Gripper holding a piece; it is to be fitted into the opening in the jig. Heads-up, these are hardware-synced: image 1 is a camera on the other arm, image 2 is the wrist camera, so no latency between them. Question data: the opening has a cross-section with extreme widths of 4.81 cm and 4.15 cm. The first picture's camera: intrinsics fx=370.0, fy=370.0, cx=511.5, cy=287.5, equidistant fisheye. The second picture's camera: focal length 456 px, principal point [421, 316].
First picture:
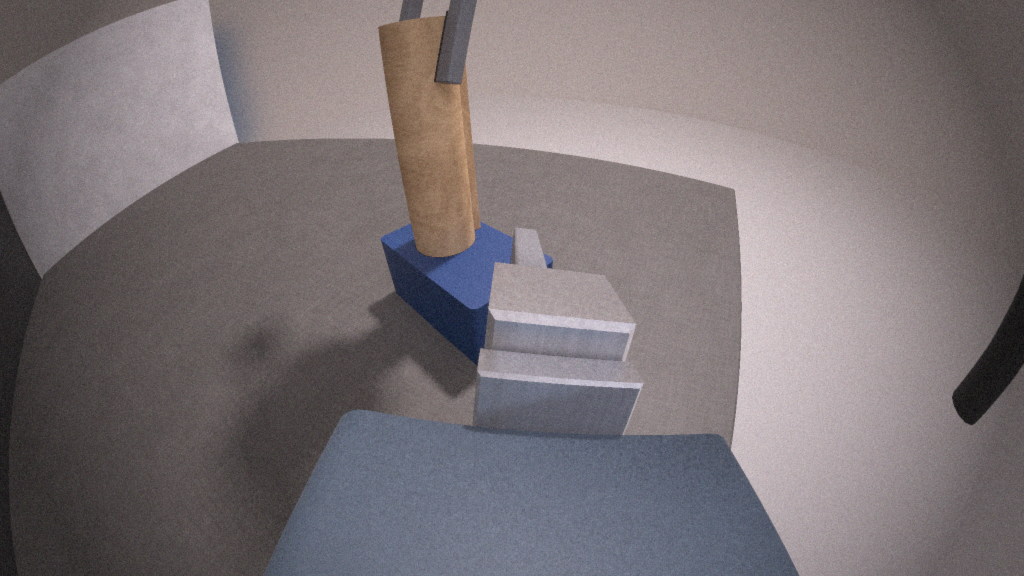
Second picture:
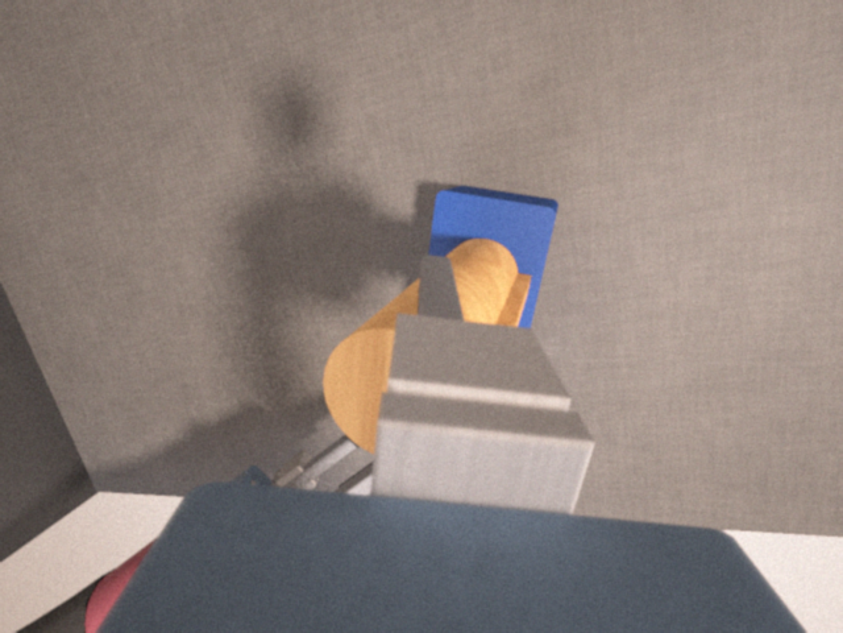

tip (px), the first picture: [445, 240]
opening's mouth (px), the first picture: [445, 240]
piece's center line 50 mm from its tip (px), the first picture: [434, 171]
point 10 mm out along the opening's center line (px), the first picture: [443, 227]
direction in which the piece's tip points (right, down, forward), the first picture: [0.04, 0.78, 0.63]
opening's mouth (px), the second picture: [480, 275]
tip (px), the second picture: [480, 275]
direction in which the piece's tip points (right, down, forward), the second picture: [0.29, -0.32, 0.90]
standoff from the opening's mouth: 0.2 mm
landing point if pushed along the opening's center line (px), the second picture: [480, 275]
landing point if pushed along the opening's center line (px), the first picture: [445, 240]
